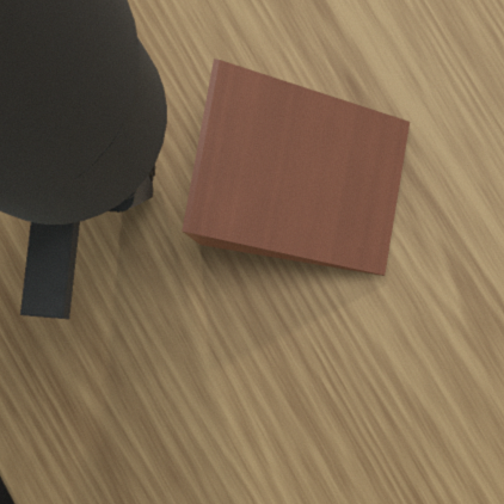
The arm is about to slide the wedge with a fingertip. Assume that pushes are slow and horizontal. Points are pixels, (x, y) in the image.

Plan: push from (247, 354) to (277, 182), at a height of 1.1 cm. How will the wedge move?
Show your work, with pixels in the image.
In the image, it goes mostly up.
The center of mass is at (277, 172).
The push's line passes through the center of mass.
Pushing up, through the center of mass, slides it with almost no turn.
Answer: It slides along with almost no turn.
